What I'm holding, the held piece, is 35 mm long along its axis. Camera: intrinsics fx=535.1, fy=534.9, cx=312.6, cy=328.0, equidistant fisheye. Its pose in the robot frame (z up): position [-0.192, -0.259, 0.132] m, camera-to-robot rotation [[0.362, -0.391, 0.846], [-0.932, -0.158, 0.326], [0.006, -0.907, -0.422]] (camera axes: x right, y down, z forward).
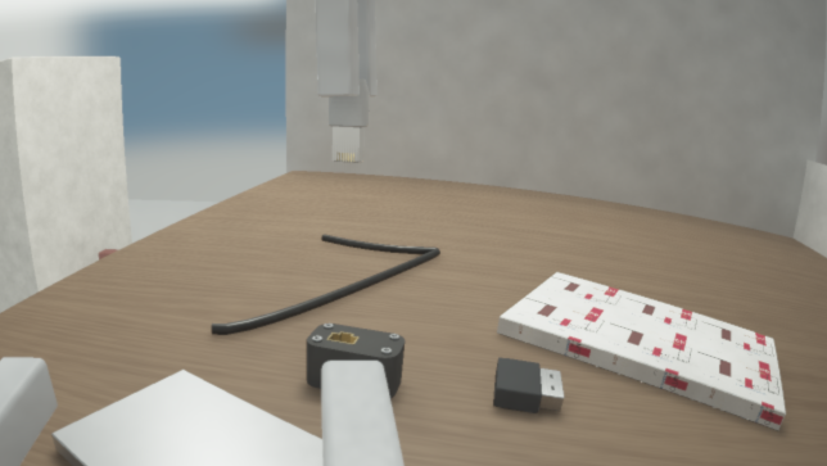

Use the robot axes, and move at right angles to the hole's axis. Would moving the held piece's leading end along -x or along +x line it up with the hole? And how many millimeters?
0 mm

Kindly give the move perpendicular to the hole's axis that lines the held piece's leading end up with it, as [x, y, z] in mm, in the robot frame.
[0.1, 0.0, 0.0]

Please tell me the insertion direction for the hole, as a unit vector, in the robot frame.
[0.00, 0.00, -1.00]

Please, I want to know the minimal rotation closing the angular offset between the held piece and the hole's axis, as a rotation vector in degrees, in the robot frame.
[0, 0, 0]
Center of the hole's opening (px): (343,338)
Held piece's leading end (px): (347,161)
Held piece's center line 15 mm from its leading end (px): (348,126)
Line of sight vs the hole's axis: 64.1°
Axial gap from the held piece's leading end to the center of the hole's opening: 82 mm
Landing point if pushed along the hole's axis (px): (342,338)
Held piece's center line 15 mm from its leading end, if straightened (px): (348,126)
